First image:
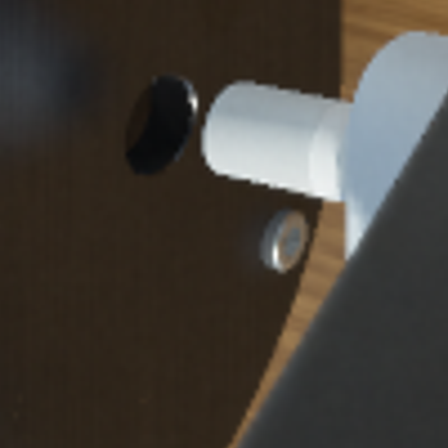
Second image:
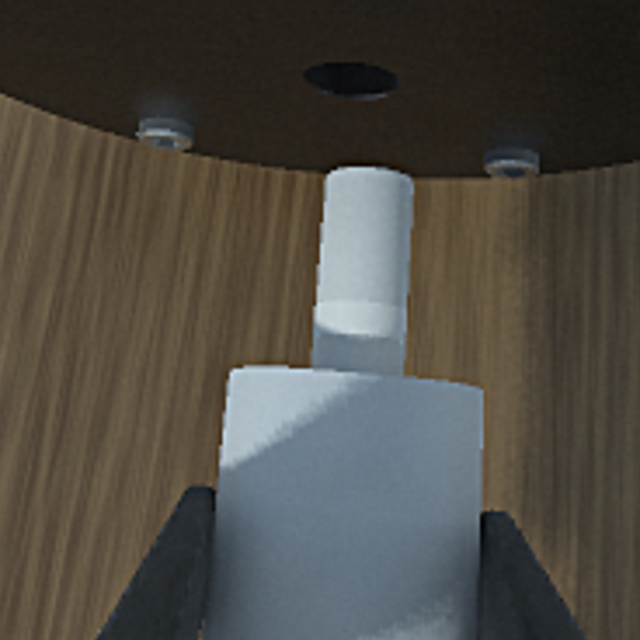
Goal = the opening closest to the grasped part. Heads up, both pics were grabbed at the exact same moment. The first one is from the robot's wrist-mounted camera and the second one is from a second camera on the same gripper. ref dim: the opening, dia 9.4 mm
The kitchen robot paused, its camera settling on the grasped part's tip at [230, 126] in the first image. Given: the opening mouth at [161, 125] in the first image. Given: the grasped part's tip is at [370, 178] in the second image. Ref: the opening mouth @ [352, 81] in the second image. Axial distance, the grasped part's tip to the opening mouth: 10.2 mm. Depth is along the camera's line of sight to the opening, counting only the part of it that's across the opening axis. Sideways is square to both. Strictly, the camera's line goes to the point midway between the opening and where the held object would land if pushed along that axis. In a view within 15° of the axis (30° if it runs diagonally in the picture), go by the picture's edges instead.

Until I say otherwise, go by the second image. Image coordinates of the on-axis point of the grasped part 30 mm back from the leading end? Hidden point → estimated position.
[346, 525]
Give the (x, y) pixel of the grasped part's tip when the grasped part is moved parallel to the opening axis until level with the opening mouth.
[377, 77]
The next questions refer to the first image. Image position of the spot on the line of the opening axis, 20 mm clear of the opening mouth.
[321, 165]
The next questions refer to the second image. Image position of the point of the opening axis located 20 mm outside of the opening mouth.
[336, 284]
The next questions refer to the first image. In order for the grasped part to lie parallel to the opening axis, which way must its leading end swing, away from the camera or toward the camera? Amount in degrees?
away, 2°
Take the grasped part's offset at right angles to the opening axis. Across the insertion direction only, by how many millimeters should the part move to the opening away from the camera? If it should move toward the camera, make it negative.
+2 mm
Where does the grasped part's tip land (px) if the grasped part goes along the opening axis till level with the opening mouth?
[150, 106]
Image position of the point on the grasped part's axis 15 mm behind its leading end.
[361, 154]
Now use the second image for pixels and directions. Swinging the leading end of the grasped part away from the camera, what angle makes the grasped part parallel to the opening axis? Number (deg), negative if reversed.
+2
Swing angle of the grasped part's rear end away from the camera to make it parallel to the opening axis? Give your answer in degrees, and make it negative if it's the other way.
-2
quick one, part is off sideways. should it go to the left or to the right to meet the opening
to the left
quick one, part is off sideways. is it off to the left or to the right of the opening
to the right
